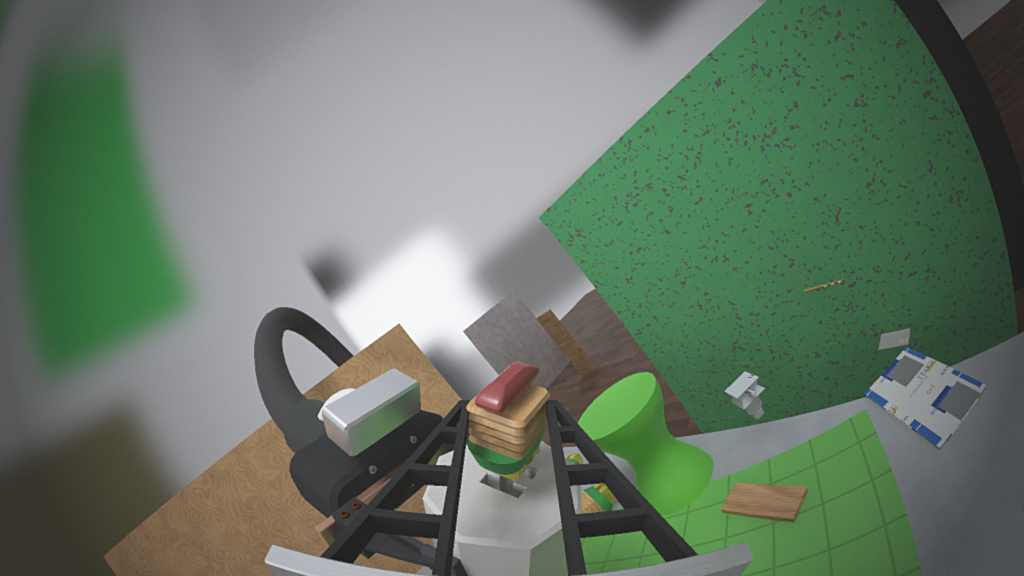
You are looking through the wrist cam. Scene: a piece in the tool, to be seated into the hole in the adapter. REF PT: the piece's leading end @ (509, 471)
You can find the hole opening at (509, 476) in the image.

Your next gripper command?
It's lined up and straight, so guide it straight in.

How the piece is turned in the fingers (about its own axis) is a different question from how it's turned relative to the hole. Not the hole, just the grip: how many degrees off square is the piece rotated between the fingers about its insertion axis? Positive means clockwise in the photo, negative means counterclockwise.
29°

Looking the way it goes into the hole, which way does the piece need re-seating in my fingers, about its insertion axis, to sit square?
Counterclockwise

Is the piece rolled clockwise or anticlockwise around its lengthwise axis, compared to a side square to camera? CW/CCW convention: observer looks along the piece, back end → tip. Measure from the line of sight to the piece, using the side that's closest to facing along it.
Clockwise
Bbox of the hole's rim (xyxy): [482, 456, 536, 497]
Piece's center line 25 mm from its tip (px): (509, 429)
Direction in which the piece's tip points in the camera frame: [0.00, 0.95, 0.30]
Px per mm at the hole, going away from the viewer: 1.5
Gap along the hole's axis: 3.4 mm
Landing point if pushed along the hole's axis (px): (509, 476)
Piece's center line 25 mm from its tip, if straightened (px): (509, 429)
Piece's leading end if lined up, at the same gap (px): (509, 471)
